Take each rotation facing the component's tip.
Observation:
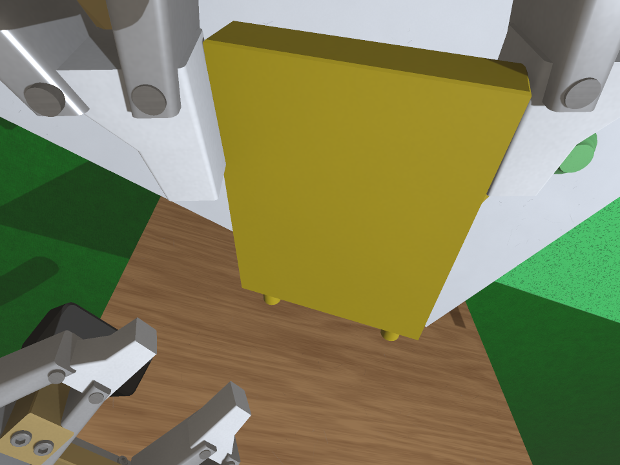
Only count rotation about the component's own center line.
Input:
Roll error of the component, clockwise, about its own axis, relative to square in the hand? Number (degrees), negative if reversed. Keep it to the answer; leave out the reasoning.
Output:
-19
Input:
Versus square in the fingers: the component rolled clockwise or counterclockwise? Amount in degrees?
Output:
19° counterclockwise
